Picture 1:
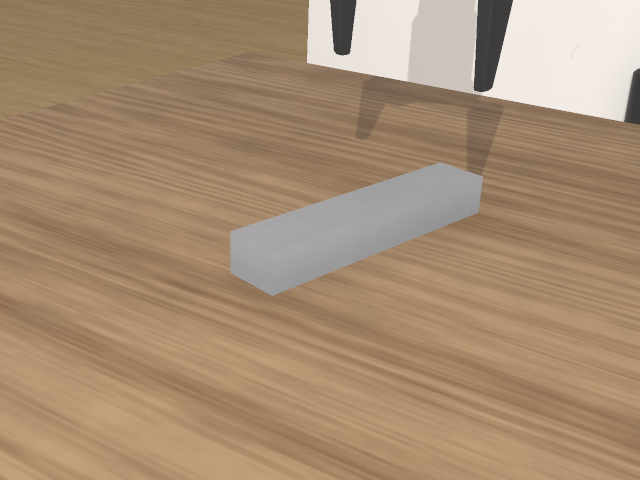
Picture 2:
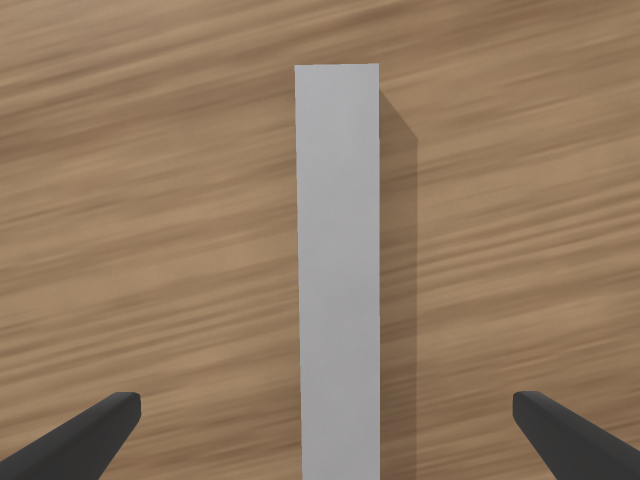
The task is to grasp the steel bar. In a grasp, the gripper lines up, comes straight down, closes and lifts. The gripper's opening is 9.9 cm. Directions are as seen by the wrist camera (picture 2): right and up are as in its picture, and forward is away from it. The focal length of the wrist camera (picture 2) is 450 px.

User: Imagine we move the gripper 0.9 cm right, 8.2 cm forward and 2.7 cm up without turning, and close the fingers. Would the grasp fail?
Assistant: No.
